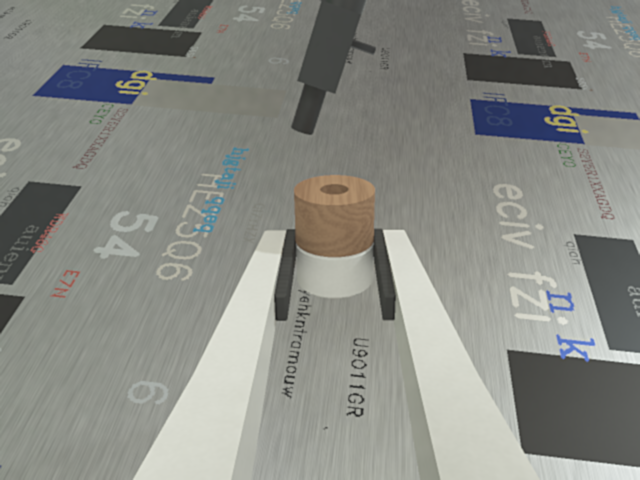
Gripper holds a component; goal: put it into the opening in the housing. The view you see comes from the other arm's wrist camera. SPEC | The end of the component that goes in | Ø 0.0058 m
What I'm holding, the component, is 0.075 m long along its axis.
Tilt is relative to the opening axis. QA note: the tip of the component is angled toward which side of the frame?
Left
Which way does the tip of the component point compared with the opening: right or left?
Left
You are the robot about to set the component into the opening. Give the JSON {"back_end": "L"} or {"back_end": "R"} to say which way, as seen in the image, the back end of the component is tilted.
{"back_end": "R"}
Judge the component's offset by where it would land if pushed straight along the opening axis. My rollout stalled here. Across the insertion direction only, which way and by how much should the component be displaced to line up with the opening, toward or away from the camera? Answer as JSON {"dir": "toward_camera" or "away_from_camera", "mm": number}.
{"dir": "toward_camera", "mm": 16.6}
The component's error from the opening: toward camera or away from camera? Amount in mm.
Away from camera, 16.6 mm.
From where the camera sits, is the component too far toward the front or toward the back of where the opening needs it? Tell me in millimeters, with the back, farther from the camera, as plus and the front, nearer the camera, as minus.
+16.6 mm
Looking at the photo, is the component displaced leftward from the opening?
Yes
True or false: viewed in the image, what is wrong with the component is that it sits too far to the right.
False
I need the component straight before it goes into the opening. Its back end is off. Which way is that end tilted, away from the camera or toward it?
Away from the camera.
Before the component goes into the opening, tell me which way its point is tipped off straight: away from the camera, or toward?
Toward
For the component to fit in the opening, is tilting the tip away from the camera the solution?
Yes
